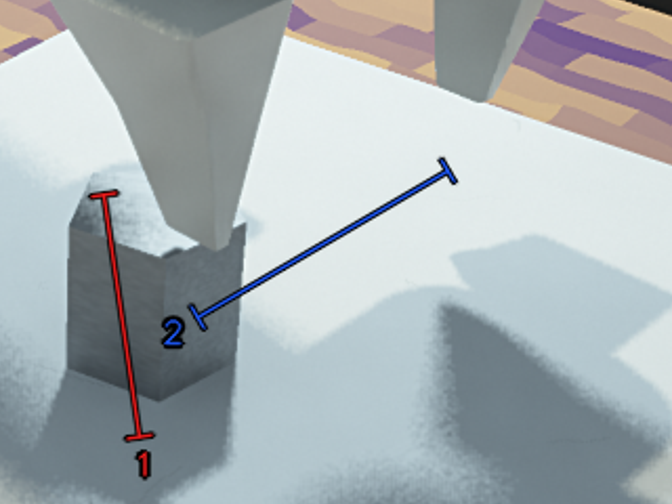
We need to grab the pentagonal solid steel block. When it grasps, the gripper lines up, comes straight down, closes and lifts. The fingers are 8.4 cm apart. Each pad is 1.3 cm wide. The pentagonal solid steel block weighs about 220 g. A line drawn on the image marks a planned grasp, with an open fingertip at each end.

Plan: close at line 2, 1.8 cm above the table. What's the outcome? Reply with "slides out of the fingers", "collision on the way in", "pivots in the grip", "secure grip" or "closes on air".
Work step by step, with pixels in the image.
Open fingertips: [197, 317] and [447, 170]
Way in: a finger hits the pentagonal solid steel block at [195, 247].
Answer: collision on the way in
